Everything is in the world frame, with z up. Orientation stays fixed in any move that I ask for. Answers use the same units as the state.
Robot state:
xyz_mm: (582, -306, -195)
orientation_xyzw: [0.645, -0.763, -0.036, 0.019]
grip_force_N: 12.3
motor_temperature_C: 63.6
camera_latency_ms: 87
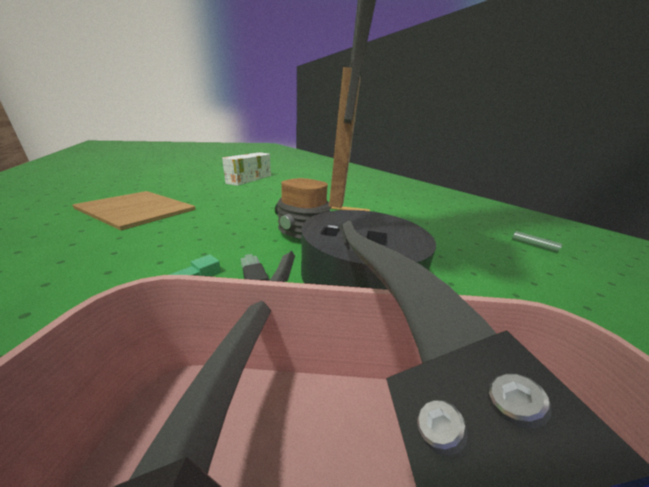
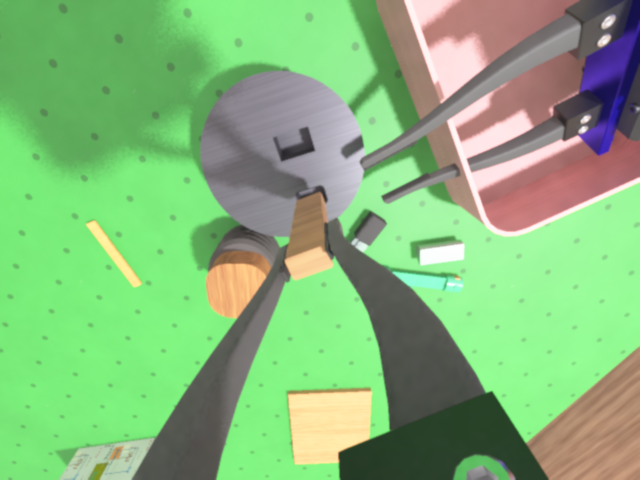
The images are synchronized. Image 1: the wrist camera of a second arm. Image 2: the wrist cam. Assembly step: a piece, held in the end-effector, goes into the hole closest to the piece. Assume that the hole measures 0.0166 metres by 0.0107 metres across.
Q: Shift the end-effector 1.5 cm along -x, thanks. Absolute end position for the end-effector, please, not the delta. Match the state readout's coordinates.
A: (567, -306, -195)
